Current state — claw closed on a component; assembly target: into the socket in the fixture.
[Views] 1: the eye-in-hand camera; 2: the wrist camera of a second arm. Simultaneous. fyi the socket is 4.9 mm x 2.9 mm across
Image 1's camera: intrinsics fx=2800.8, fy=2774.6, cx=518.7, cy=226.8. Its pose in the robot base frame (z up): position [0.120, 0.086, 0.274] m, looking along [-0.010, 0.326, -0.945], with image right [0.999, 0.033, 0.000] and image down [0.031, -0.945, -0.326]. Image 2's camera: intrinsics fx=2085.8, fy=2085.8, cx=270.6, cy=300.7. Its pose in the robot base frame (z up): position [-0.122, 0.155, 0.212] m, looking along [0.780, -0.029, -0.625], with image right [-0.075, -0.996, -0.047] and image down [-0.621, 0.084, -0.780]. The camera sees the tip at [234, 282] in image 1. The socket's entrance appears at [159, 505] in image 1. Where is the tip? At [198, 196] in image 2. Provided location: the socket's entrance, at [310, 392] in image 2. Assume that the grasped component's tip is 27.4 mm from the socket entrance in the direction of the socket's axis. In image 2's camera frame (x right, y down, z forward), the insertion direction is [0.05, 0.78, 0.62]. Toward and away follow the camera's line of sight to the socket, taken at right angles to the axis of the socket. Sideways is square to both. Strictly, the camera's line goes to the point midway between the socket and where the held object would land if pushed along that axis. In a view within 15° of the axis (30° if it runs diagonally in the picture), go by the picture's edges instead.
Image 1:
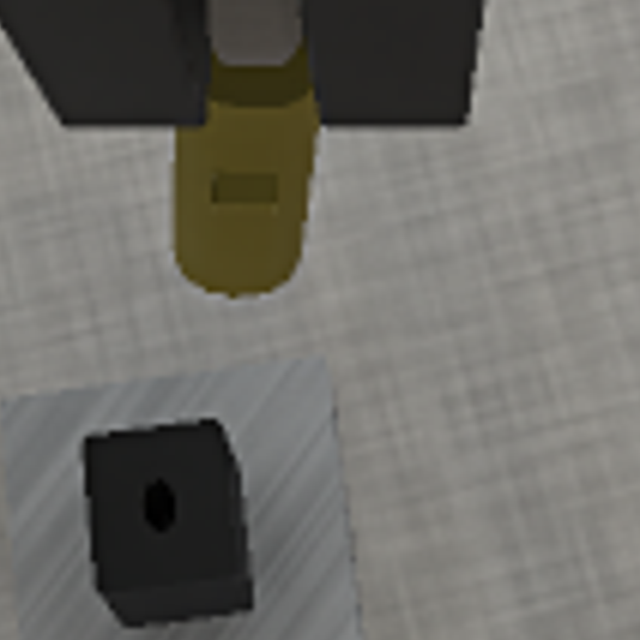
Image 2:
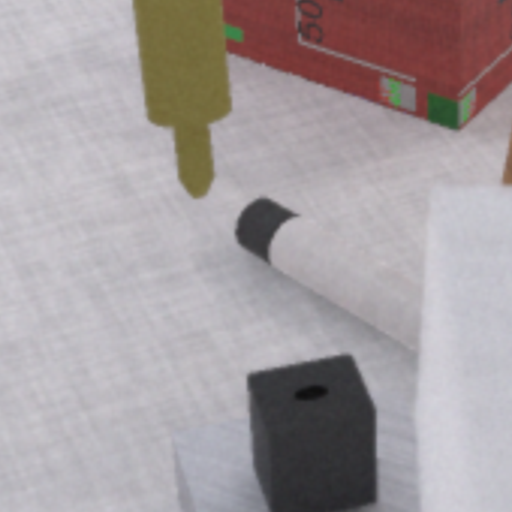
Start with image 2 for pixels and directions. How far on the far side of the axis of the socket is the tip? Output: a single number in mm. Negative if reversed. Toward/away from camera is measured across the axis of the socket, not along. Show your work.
Image 2: tip at [198, 196], socket at [310, 392]
Image 1: tip at [234, 282], socket at [159, 505]
Let g be the gap along the axis, d the offset away from image 2's camera, and s the offset to the right in image 2
s ≈ -12.8 mm
In image 2 it looks 25.7 mm out along the axis: 0.75 g + 0.66 d + 0.02 s = 25.7
In image 1 it looks 13.8 mm across the axis (right is positive): 0.84 d - 0.54 s = 13.8
Solving: g = 27.4 mm, d = 8.2 mm
Answer: 8.2
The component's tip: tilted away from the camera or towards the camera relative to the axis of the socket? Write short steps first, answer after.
If it were straight, the component would be seen about 54° from end-on
It's seen about 61° from end-on
Its back end leans 61 - 54 = 7° away from the camera, so its tip points towards the camera
Answer: Towards
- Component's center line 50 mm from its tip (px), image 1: [253, 34]
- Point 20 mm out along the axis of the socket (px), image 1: [130, 449]
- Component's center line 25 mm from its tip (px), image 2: [178, 16]
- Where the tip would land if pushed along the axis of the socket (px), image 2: [212, 359]
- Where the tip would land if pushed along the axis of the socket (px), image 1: [263, 374]
